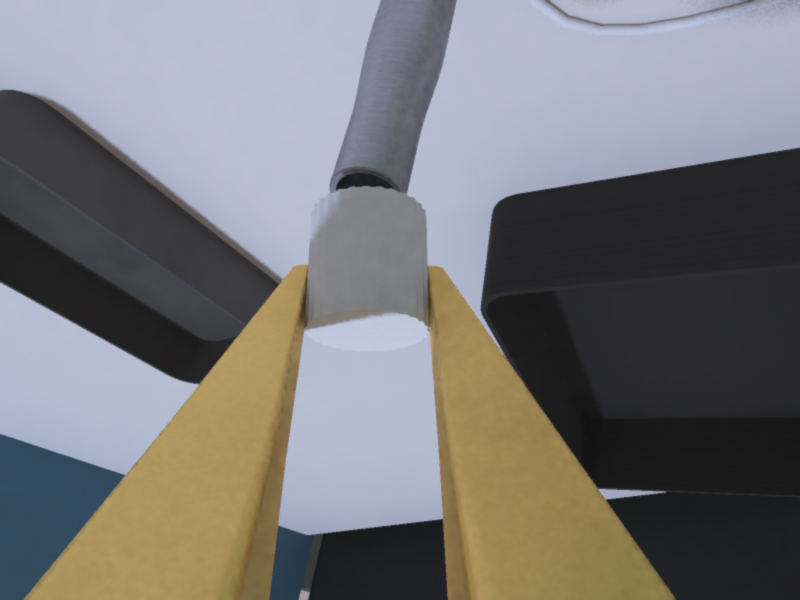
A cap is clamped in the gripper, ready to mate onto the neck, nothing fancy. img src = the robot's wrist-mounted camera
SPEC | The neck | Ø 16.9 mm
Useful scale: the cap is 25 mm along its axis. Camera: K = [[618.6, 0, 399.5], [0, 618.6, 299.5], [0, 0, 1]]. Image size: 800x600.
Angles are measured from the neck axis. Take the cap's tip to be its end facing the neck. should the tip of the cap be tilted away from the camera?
yes
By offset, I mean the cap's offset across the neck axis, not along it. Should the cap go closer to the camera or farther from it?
Farther
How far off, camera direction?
4.5 mm too close to the camera.
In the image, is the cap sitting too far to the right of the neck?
Yes
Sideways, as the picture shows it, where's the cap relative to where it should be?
Too far right
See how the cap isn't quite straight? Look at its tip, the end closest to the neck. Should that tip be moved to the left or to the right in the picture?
Right
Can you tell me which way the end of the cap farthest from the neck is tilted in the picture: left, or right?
Right
